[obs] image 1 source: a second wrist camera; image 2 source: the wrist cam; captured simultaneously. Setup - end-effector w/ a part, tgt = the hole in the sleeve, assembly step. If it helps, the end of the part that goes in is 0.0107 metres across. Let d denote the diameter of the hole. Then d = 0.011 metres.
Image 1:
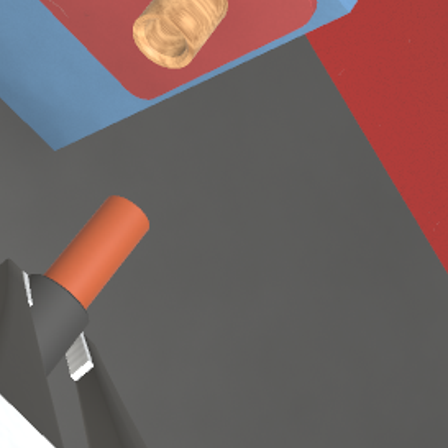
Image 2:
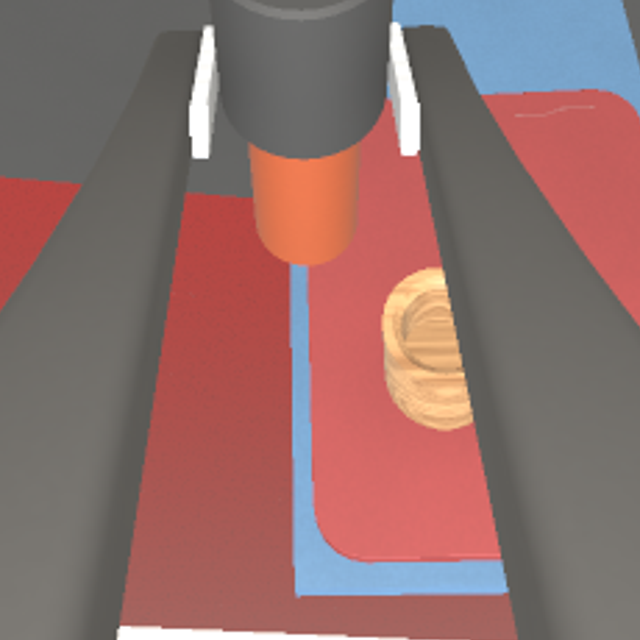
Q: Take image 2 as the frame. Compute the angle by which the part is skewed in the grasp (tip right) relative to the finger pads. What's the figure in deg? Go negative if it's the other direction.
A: 0
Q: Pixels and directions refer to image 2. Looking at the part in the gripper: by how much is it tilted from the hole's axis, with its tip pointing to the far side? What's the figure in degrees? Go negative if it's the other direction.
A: 0
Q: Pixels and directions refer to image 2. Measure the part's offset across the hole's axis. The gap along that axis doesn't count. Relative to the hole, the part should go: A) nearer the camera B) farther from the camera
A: B
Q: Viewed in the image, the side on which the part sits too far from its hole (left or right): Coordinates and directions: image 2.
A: Left
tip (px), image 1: (127, 214)
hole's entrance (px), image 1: (162, 42)
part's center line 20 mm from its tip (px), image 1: (71, 283)
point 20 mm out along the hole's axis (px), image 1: (117, 99)
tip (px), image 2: (306, 217)
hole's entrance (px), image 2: (442, 324)
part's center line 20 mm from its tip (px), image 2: (303, 112)
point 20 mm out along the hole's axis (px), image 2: (445, 255)
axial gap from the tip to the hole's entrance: 41.8 mm
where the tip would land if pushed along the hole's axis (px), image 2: (327, 371)
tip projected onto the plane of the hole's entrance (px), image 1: (222, 81)
